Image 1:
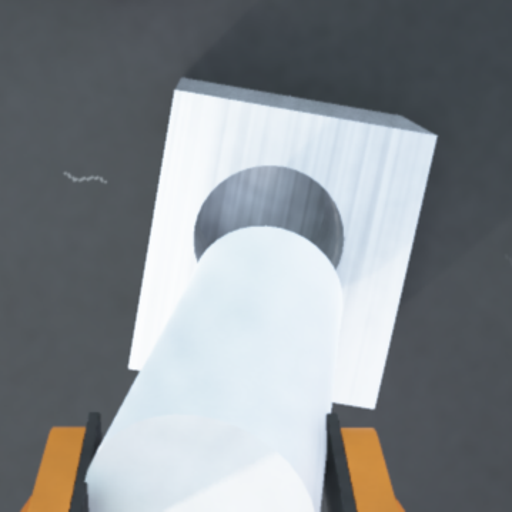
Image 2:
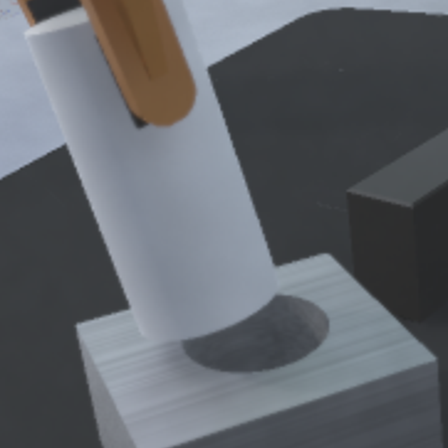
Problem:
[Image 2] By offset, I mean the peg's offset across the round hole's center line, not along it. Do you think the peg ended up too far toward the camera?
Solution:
Yes
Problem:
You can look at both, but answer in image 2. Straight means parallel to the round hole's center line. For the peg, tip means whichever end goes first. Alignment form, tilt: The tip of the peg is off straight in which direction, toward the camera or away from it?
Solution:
The tip is off straight by 8° toward the camera.
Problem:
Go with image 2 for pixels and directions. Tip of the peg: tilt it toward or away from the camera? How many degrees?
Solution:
Away, 8°
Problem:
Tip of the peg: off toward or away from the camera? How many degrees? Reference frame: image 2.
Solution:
Toward, 8°
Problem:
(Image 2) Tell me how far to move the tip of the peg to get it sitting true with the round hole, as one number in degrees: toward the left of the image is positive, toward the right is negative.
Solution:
10°
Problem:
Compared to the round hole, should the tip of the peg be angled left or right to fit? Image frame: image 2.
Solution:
Left.
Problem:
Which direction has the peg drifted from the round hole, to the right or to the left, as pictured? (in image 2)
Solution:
It has drifted to the left.
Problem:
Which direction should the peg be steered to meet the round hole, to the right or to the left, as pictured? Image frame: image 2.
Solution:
It should be steered to the right.
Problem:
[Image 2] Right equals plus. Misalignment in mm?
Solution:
-7.3 mm
